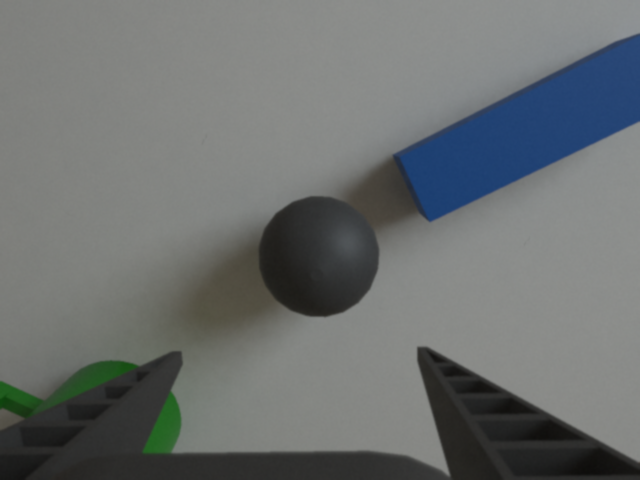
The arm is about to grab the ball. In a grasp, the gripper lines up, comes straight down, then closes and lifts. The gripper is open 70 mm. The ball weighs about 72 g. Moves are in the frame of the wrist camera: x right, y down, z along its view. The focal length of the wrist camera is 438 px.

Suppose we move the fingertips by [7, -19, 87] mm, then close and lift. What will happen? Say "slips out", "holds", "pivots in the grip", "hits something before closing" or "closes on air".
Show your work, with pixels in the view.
Open fingertips: [251, 271] and [392, 268]
Their height above the table: 38 mm
Way in: clear.
The fingers overlap it by 23 mm from their tips.
Width at the pads: 58 mm
Once gripped, the pads press on it about 15° from head-on.
Weight: about 72 g
Center of mass: [318, 256], 5 mm horizontally from the middle of where it's gripped
The pads can hold that.
Answer: holds

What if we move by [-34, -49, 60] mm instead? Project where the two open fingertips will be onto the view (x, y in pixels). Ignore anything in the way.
[148, 209] and [308, 204]

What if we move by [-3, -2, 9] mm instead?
[183, 343] and [402, 338]

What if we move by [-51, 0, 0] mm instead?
[12, 357] and [244, 353]

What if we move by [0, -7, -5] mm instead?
[176, 336] and [420, 331]

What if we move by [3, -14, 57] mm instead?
[231, 290] and [394, 286]

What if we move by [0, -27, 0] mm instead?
[182, 268] and [416, 262]

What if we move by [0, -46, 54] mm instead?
[222, 215] and [388, 210]

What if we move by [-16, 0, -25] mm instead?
[84, 385] and [374, 380]
